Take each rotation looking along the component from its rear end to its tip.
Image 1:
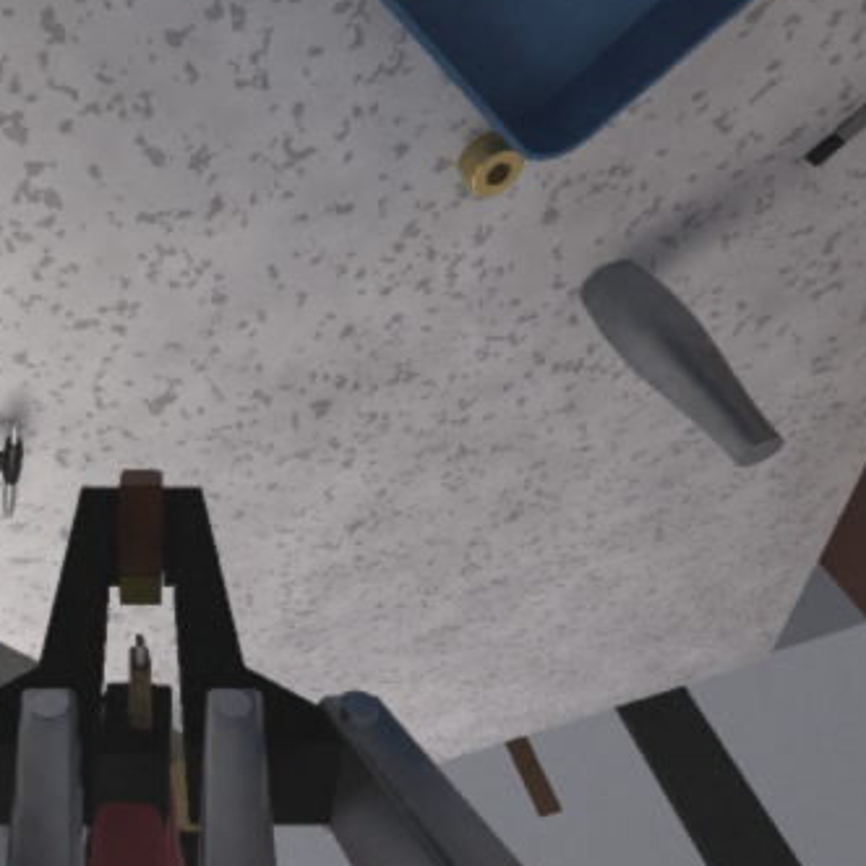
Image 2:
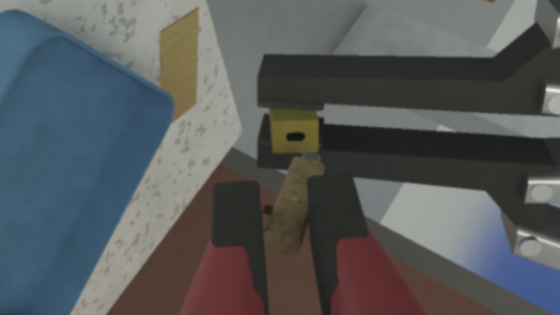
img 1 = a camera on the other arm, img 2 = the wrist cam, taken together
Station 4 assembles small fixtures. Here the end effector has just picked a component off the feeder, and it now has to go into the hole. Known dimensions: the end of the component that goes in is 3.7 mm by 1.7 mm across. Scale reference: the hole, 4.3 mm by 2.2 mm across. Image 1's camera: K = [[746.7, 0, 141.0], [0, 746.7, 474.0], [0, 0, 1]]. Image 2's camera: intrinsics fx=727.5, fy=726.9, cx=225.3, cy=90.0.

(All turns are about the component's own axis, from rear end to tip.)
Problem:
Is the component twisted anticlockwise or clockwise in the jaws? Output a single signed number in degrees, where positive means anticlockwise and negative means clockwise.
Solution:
-12
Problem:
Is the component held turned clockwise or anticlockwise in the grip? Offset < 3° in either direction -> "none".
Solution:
clockwise
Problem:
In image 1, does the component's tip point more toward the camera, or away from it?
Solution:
toward
